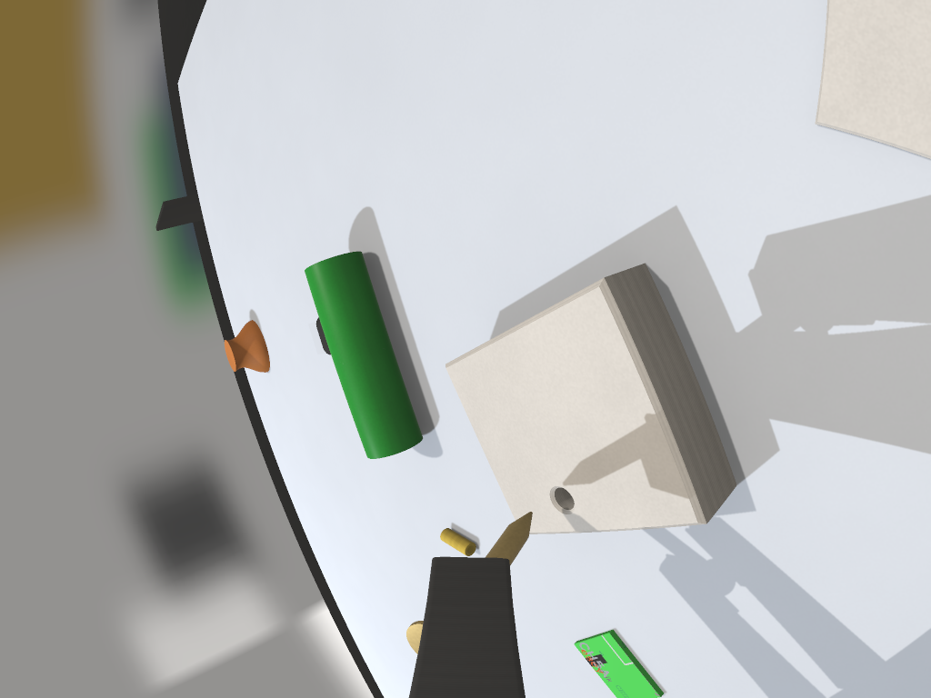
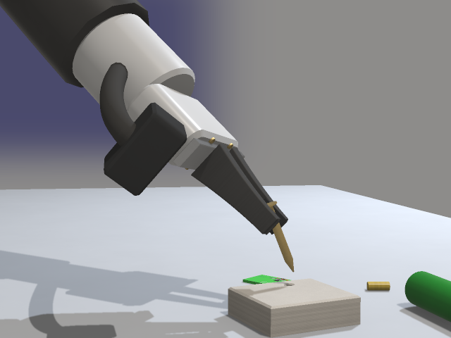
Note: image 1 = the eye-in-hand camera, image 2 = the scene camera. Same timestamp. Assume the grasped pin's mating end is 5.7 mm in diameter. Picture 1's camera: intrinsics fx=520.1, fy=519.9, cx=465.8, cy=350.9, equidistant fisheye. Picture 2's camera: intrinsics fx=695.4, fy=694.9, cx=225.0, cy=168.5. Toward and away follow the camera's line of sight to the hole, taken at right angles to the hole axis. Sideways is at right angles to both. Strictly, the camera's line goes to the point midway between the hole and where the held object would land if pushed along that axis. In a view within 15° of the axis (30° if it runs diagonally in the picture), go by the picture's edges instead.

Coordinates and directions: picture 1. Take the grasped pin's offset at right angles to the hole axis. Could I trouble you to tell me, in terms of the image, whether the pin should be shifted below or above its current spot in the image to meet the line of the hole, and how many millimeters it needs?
Below, 2.1 mm
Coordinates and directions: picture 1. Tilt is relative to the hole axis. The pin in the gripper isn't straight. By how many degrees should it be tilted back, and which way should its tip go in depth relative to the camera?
16.5°, tip toward the camera
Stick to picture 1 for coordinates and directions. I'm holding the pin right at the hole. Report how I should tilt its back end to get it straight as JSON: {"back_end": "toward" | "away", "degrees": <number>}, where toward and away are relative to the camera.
{"back_end": "away", "degrees": 16.5}
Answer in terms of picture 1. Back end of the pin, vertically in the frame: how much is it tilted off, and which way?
13.9°, down
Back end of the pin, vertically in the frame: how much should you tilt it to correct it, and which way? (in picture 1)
13.9°, up
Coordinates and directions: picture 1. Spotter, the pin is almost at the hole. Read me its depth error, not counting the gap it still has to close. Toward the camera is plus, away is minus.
-2.6 mm
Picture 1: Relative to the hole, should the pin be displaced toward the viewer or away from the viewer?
Toward the viewer
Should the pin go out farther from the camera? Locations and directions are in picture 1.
No
